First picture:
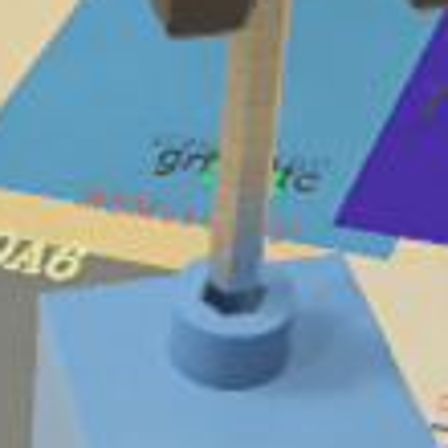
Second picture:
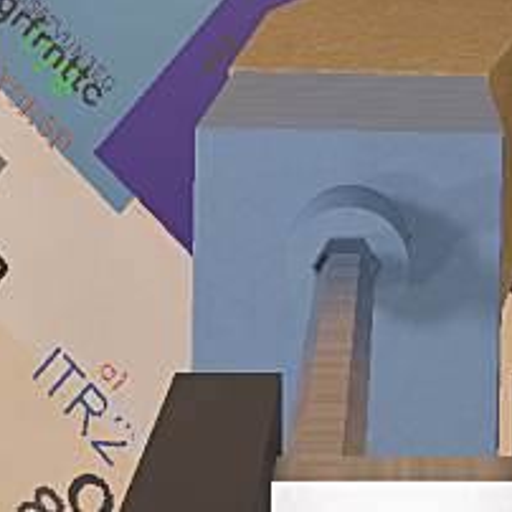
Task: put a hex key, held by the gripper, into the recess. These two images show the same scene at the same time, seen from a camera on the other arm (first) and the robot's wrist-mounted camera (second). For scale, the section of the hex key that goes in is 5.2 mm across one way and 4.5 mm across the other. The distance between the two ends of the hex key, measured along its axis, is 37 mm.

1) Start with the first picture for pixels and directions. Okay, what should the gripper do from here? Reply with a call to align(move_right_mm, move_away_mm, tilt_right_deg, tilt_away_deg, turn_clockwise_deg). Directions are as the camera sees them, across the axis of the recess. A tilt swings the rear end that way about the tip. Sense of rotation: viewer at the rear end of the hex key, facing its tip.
align(0.1, 0.1, 0, 0, 1)
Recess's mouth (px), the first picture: x=233, y=293
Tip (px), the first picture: x=234, y=277
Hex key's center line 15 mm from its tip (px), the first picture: x=247, y=141
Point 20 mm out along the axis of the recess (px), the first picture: x=251, y=111
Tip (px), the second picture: x=345, y=277
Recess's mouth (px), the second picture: x=347, y=268
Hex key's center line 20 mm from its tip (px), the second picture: x=332, y=388
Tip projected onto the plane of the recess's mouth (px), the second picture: x=346, y=269
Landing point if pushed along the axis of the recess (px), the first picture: x=232, y=293
